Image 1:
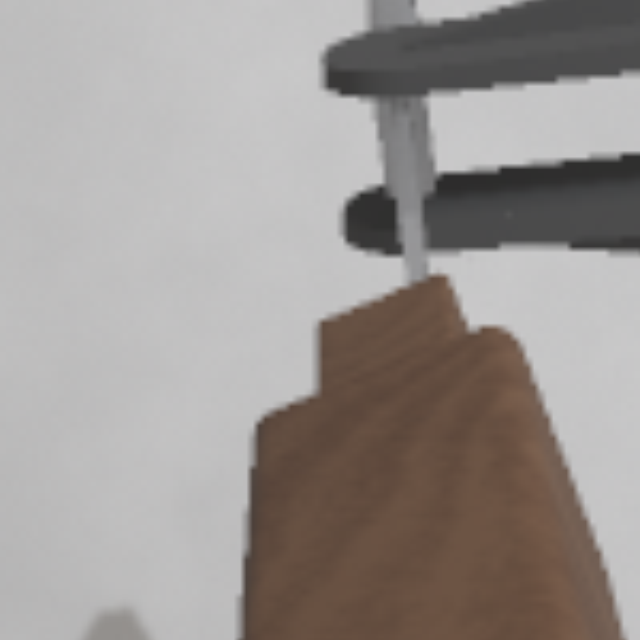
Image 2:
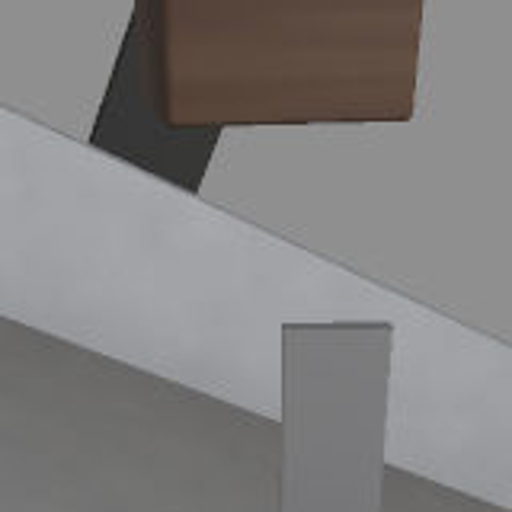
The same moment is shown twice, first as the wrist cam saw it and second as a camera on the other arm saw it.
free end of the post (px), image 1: (415, 269)
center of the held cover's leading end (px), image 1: (423, 402)
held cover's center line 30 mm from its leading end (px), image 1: (440, 566)
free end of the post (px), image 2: (337, 325)
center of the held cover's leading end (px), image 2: (272, 111)
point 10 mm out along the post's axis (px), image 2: (342, 192)
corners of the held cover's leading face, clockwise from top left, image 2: (137, 101), (365, 95), (415, 121), (165, 129)
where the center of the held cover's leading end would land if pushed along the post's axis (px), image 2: (272, 323)
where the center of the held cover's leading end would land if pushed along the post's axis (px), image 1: (417, 332)
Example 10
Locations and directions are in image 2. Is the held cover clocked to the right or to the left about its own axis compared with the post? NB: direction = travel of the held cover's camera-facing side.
right
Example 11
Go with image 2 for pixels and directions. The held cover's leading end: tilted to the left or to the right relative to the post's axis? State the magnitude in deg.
left, 1°
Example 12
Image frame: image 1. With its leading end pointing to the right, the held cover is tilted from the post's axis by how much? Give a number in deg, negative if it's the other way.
-1
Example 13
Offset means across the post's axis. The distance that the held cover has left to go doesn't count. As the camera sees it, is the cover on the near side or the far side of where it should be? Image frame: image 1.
the far side
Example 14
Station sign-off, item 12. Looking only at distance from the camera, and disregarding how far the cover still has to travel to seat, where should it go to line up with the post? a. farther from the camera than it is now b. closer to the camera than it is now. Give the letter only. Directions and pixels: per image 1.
b
